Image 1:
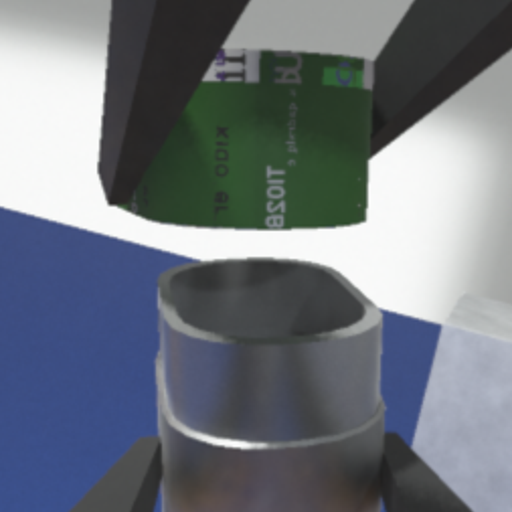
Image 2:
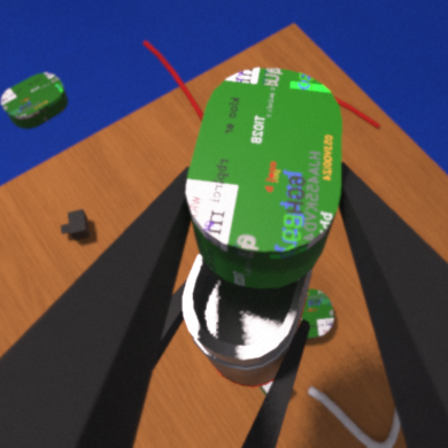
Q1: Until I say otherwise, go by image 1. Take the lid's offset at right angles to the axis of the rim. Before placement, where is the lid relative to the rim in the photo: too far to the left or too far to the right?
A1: It's too far to the left.
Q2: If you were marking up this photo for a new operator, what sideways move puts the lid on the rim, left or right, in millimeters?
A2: Right, 4.9 mm
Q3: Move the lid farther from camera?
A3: No
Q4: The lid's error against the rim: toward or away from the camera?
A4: Away
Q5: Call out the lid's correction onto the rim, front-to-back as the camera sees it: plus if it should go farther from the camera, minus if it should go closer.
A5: -18.4 mm
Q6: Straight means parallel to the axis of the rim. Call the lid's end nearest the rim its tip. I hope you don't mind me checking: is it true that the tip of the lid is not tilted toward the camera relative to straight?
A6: No
